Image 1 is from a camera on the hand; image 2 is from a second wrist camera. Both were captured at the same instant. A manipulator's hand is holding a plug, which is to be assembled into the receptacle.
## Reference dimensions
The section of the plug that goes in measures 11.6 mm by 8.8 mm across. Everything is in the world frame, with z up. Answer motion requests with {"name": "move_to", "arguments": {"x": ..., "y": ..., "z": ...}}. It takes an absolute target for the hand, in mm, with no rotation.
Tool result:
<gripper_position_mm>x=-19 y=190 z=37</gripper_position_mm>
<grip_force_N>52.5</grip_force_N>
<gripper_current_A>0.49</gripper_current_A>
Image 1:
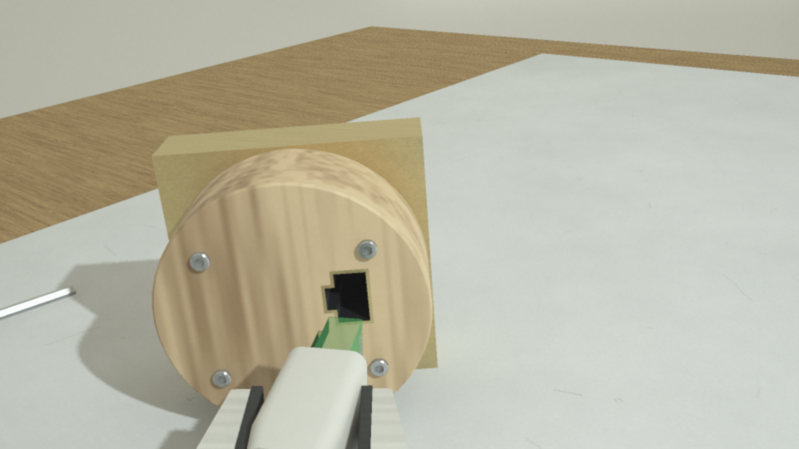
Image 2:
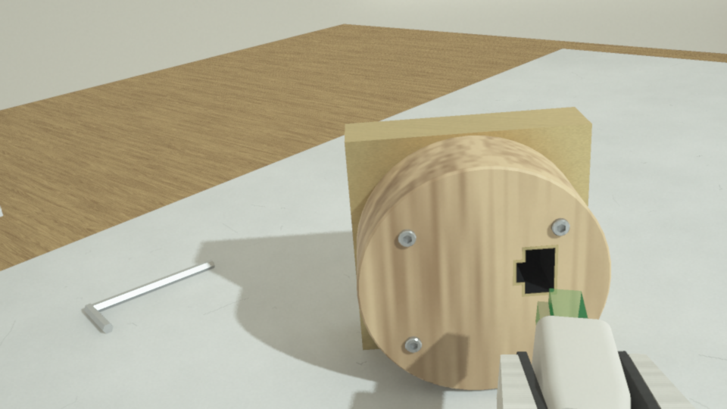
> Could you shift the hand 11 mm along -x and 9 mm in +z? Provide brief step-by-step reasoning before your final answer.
Now at x=-19 y=190 z=37
Move by x=-11 y=0 z=9
x: -19 - 11 = -30
y: 190 + 0 = 190
z: 37 + 9 = 46
Answer: {"name": "move_to", "arguments": {"x": -30, "y": 190, "z": 46}}
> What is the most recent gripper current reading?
0.49 A
